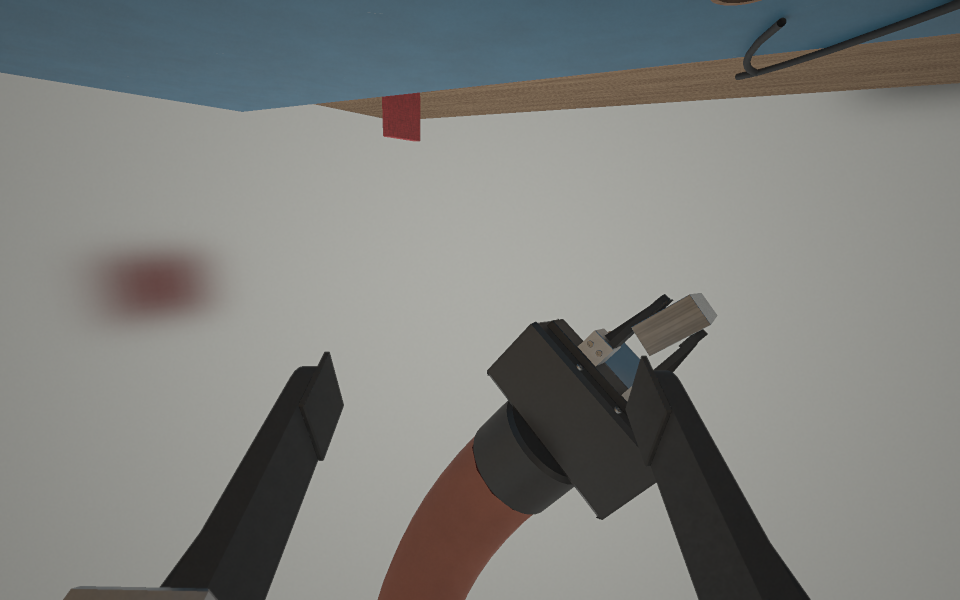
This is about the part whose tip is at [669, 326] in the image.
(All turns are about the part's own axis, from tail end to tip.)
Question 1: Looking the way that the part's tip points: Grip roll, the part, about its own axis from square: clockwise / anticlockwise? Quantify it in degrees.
13 degrees anticlockwise
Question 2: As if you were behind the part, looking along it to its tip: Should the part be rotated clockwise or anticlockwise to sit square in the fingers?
clockwise
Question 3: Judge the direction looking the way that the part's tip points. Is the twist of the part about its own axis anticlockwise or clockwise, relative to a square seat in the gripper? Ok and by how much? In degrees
13 degrees anticlockwise
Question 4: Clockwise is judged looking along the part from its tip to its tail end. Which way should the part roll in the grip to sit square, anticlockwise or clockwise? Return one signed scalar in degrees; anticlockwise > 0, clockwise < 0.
+13
